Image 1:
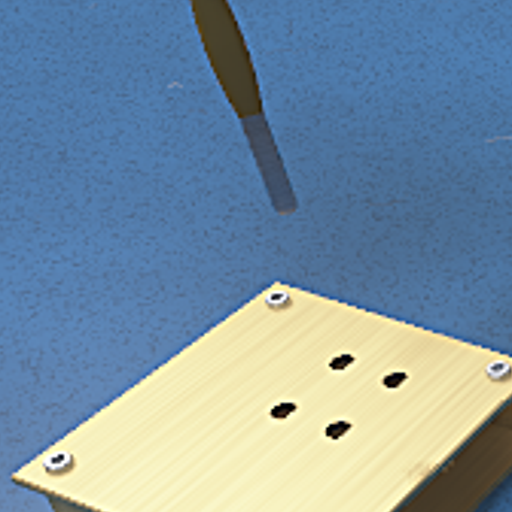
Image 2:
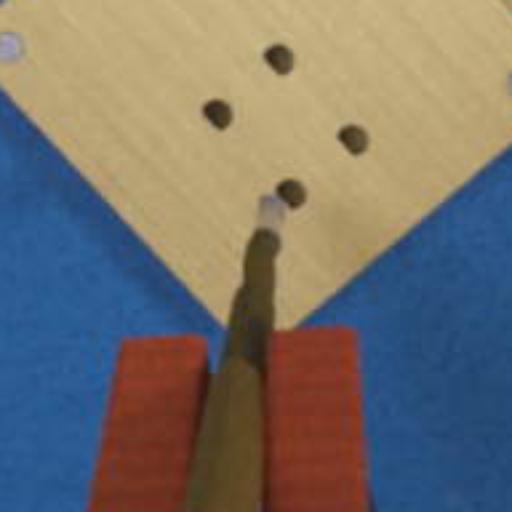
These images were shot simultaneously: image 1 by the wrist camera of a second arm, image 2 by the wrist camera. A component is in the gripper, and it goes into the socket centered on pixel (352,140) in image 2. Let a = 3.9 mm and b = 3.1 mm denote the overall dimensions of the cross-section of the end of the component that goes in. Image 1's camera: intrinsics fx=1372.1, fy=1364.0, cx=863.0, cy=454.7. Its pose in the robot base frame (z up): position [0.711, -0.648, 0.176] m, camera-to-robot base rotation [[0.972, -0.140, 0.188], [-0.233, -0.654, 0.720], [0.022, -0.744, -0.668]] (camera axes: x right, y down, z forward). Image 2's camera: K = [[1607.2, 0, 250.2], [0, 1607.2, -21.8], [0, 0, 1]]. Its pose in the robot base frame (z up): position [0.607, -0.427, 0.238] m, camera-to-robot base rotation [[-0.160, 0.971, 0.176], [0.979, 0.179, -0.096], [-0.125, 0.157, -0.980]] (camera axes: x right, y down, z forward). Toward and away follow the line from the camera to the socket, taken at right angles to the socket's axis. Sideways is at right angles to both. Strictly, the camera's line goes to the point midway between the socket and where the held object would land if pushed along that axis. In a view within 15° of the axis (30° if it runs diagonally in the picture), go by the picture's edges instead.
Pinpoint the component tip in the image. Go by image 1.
(287,211)

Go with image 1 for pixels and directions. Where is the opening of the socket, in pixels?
(342,362)

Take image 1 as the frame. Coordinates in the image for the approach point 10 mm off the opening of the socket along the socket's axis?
(330,319)

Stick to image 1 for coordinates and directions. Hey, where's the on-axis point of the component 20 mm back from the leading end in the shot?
(244,97)

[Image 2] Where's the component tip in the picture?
(269,207)

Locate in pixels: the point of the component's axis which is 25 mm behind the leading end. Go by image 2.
(260,264)

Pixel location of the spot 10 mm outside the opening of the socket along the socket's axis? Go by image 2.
(347,159)

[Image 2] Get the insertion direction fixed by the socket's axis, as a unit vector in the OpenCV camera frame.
[0.13, -0.16, 0.98]

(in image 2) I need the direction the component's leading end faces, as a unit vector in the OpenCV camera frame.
[0.05, -0.09, 0.99]

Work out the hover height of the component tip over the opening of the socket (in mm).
37

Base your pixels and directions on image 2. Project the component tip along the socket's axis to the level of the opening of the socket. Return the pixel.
(299,130)

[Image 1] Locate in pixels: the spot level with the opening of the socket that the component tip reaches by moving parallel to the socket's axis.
(340,387)

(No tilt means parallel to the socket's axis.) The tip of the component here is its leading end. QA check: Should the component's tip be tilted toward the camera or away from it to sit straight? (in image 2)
The tip should be tilted 5° toward the camera.

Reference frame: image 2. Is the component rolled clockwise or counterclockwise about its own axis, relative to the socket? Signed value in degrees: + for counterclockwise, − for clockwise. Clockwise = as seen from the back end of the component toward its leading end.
-39

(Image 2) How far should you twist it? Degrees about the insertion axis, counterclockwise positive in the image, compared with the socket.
+39

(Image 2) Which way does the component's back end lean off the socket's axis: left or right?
right

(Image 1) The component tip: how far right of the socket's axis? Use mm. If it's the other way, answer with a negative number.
-2
